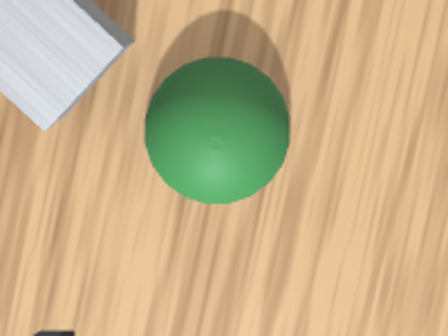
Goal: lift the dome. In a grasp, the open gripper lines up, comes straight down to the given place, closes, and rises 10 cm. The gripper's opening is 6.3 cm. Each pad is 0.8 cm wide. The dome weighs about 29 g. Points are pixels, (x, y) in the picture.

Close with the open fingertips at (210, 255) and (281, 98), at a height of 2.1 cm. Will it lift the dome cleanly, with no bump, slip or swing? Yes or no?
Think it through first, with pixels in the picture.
Way in: clear.
The fingers overlap it by 0.5 cm from their tips.
They meet a corner or a slope.
That's too steep for friction to hold.
Answer: No
